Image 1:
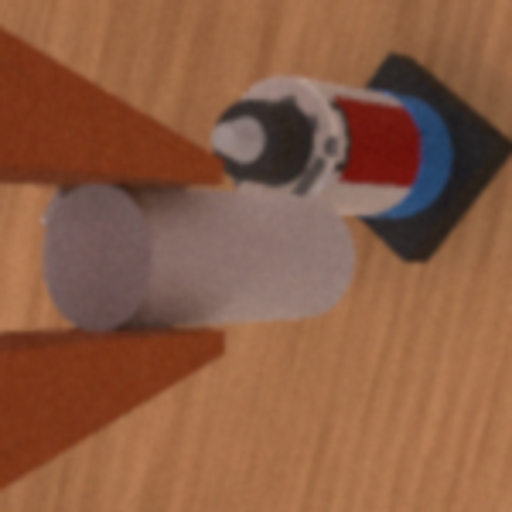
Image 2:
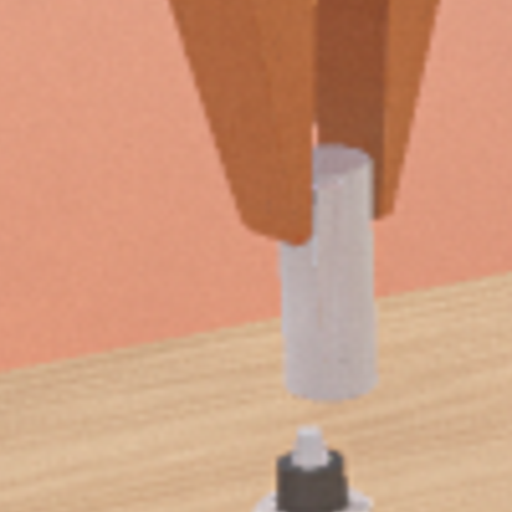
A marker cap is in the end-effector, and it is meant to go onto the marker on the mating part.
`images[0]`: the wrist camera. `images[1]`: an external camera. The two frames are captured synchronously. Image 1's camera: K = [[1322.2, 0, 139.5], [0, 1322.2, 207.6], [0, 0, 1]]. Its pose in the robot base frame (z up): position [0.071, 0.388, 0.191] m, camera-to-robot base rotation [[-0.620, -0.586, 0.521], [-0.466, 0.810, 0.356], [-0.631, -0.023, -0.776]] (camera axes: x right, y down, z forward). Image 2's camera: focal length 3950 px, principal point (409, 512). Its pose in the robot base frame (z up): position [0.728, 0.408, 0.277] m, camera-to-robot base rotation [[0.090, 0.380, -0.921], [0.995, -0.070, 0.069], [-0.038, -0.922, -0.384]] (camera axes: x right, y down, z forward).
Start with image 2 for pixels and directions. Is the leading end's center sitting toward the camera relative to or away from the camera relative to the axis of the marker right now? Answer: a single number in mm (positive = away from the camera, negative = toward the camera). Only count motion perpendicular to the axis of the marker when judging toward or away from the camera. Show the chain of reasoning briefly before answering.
Image 2: leading end at (331, 384), marker at (309, 430)
Image 1: leading end at (303, 256), marker at (223, 137)
Let g be the gap along the axis, d the offset away from image 2's camera, and s the offset to the right in image 2
s ≈ 3.9 mm
In image 2 it looks 7.1 mm out along the axis: 0.93 g + 0.36 d = 7.1
In image 1 it looks -11.2 mm out along the axis: 0.58 g - 0.69 d + 0.43 s = -11.2
Solving: g = 0.3 mm, d = 18.9 mm
Final answer: 18.9
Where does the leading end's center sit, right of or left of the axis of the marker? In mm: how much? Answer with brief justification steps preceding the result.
Leading end at (331, 384), marker at (309, 430)
Gap along the axis ≈ 0.3 mm
Pushed straight on, it lands at (331, 386)
Its miss has a component of 24.7 px right
Scale that way ≈ 6.35 px/mm
Offset = 24.7 / 6.35 = 3.9 mm
Final answer: 3.9 mm right
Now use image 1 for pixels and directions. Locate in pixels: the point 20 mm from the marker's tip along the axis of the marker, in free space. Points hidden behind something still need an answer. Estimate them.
(122, 126)
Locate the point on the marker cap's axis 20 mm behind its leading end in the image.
(202, 257)
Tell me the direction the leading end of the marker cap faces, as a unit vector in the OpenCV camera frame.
[0.64, 0.03, 0.76]
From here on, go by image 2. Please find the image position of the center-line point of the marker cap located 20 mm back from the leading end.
(326, 267)
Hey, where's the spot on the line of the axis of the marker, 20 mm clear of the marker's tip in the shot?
(302, 309)
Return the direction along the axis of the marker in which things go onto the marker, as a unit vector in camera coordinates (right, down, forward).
[0.04, 0.92, 0.38]
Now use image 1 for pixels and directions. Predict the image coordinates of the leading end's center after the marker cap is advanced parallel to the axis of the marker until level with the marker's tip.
(304, 256)
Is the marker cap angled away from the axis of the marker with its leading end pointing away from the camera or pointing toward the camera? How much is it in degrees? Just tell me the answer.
1° toward
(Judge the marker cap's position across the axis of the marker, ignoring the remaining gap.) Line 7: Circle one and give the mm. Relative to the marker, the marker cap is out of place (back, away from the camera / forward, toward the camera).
Forward, toward the camera, 13.0 mm
